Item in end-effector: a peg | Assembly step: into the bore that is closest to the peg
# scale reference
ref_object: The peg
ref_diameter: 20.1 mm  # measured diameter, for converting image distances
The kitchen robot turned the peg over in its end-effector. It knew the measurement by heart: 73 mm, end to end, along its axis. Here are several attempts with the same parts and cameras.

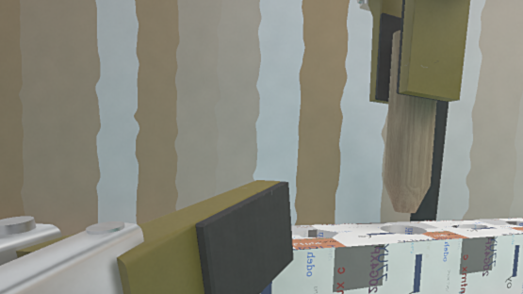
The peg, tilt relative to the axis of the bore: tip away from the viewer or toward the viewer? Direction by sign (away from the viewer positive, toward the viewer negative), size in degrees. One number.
0

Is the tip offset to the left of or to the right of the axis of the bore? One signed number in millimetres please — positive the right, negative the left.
0

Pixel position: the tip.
x=405, y=211

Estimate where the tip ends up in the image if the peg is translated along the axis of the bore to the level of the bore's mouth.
x=403, y=229

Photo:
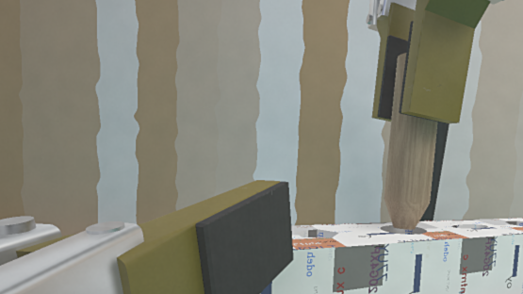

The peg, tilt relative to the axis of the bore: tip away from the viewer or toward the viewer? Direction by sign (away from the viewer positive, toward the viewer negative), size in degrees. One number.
-5

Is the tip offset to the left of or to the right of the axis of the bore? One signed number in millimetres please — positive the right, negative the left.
0

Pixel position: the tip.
x=404, y=228

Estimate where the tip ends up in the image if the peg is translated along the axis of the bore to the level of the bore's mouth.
x=403, y=229
